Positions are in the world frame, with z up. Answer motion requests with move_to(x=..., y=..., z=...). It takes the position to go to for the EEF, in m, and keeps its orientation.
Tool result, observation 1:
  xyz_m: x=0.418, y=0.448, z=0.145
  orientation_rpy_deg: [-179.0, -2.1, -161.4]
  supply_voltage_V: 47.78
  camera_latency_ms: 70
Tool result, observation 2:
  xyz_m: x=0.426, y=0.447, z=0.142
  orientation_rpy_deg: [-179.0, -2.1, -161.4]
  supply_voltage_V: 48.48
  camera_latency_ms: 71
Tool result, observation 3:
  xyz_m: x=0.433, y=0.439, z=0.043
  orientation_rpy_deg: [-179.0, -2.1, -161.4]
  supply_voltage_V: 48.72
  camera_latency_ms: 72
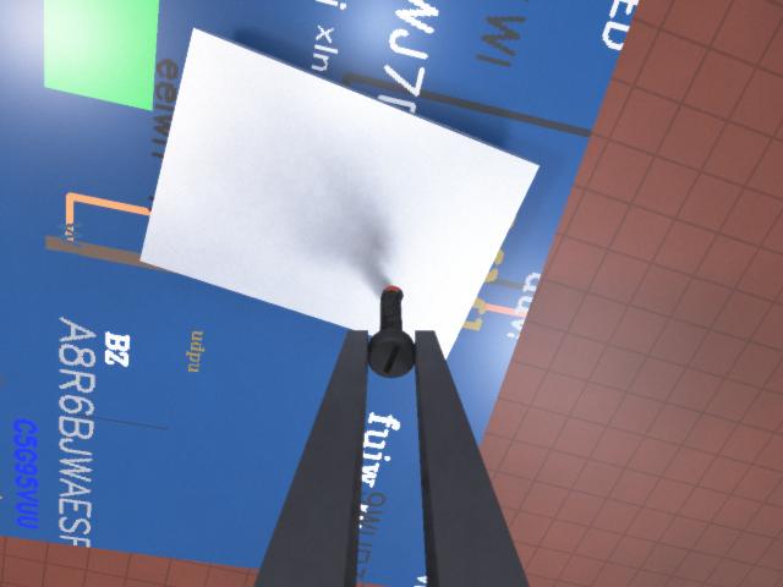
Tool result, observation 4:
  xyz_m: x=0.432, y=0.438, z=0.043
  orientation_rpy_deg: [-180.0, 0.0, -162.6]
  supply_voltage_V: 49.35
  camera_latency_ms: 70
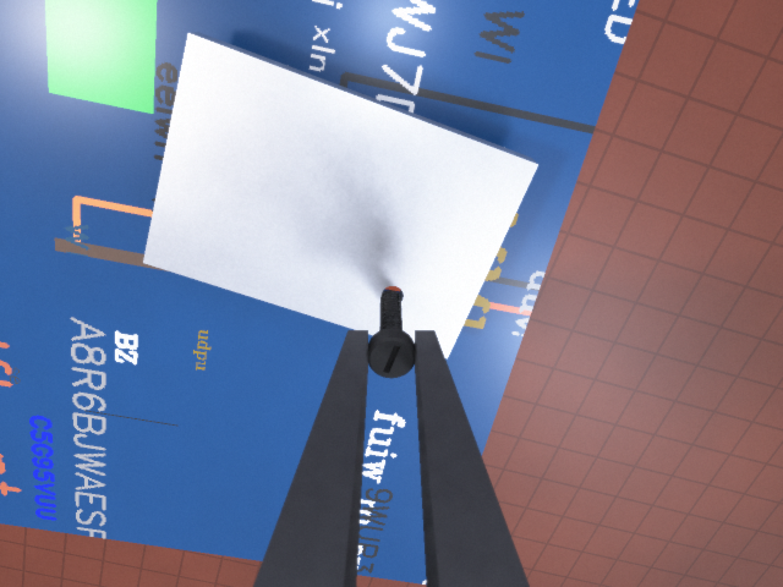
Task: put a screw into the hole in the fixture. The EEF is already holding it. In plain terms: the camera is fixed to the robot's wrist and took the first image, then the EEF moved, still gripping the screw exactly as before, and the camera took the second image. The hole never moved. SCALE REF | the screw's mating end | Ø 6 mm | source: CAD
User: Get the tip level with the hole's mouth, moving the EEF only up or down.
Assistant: move_to(x=0.432, y=0.438, z=0.043)
